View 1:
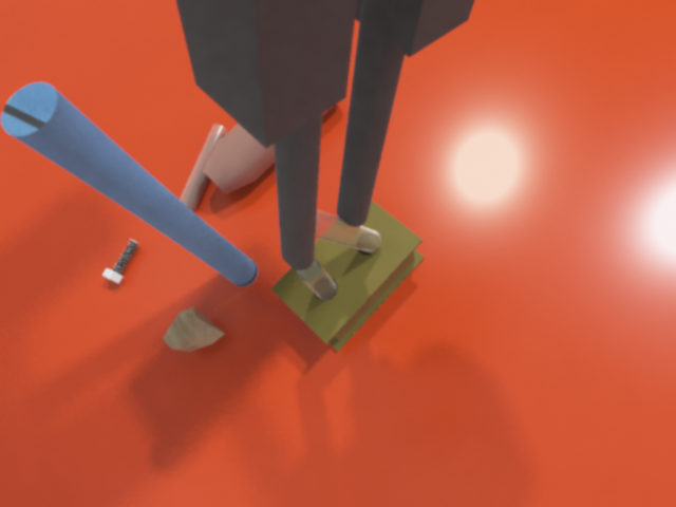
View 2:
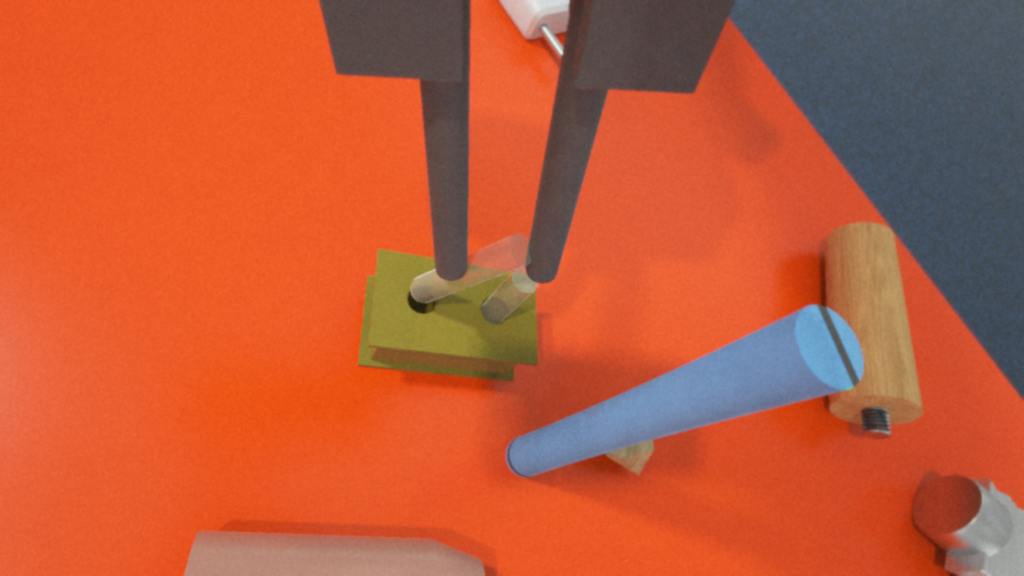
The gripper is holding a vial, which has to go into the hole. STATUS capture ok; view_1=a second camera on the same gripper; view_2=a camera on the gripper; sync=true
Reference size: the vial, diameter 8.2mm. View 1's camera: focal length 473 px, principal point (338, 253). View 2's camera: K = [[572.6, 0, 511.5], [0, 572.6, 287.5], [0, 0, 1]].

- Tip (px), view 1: (372, 241)
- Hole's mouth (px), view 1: (367, 243)
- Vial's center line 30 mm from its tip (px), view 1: (332, 228)
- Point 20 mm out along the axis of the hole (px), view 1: (359, 223)
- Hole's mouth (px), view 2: (422, 299)
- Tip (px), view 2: (420, 290)
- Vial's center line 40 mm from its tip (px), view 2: (511, 253)
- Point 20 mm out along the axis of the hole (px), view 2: (440, 272)
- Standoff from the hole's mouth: 3 mm
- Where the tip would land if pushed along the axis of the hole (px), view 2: (418, 293)
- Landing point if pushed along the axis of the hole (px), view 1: (373, 244)
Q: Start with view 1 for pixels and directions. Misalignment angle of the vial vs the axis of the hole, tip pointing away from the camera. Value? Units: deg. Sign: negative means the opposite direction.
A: 5
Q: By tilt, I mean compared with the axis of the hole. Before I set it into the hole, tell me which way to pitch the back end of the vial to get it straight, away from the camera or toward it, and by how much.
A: Away from the camera by 5°
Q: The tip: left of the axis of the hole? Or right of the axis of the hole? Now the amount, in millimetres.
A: Right, 2 mm
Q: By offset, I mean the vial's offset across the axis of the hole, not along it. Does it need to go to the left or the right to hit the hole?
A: left
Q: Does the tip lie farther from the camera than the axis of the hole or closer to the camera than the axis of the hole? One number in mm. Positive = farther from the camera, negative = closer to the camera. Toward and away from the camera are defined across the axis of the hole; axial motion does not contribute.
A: -1
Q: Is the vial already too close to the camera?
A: Yes
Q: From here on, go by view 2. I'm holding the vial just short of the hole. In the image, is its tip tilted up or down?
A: Up
